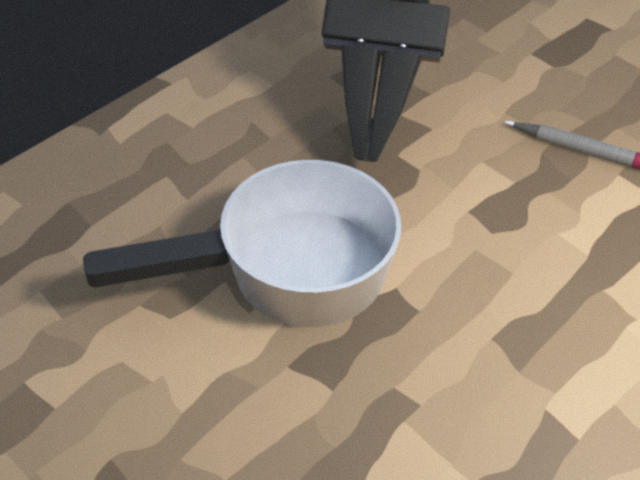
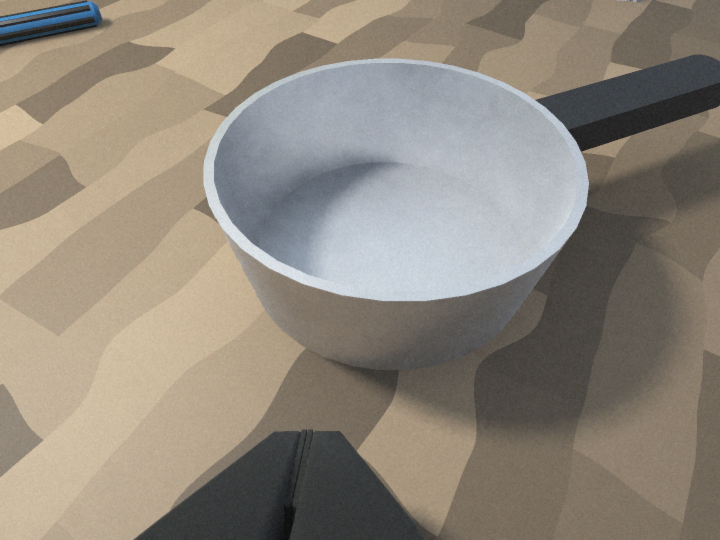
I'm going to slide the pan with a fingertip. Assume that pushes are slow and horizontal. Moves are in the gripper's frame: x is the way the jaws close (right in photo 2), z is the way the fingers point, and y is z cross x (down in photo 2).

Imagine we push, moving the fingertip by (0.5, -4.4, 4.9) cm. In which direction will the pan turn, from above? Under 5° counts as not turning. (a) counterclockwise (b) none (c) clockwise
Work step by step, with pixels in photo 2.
The push goes from (307, 445) to (332, 257).
In photo 2, it goes mostly up.
The center of mass is at (405, 212). Projected to the push's height, it's at (406, 195).
The push's line passes left of the center of mass.
Pushing up, left of the center of mass, turns it clockwise.
Answer: c
